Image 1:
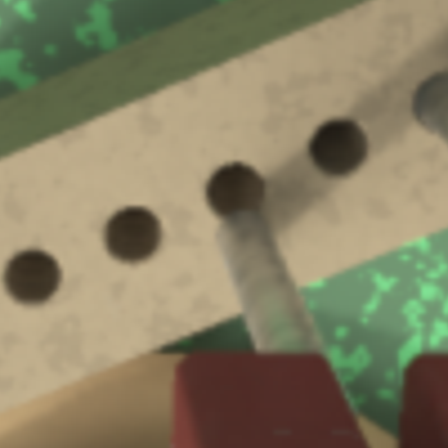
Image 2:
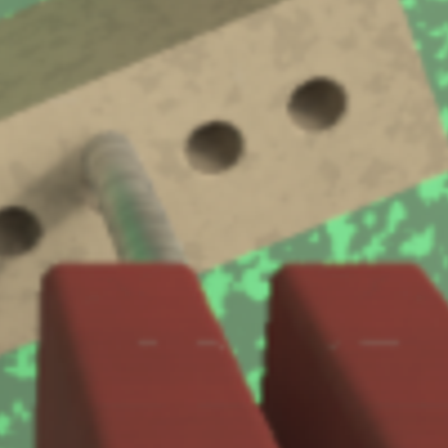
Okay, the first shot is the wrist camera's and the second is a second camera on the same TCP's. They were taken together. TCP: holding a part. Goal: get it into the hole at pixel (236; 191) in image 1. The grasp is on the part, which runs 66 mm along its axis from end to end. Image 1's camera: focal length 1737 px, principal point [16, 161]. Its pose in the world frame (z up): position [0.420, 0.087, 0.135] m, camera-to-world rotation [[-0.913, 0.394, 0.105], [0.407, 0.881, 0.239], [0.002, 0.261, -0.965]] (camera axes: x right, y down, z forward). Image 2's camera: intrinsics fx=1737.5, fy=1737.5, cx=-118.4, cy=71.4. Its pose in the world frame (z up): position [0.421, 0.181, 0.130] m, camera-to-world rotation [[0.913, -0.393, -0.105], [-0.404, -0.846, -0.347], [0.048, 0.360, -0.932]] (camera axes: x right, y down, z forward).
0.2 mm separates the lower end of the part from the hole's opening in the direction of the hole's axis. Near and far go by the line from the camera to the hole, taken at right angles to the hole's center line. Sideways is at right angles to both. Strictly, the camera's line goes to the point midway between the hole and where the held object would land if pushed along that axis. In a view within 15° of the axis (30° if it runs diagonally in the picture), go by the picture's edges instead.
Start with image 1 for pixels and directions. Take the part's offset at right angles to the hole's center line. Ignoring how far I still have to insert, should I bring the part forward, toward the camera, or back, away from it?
I should bring it forward.
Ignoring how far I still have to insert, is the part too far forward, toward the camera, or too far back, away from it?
It's too far back.
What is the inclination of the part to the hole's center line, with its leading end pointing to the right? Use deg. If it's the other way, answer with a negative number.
0
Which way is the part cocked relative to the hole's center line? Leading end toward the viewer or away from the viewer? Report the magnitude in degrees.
3 degrees toward
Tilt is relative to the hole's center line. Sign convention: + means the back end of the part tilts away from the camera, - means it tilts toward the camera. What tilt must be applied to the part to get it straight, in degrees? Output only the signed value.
-3
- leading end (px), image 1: [242, 233]
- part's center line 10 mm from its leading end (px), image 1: [265, 288]
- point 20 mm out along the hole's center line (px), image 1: [278, 286]
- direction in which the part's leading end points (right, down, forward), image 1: [-0.02, -0.31, 0.95]
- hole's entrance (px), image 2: [112, 192]
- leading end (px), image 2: [108, 154]
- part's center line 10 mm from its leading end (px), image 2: [131, 209]
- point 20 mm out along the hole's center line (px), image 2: [169, 333]
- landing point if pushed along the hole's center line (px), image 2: [107, 153]
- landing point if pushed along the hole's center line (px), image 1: [241, 232]
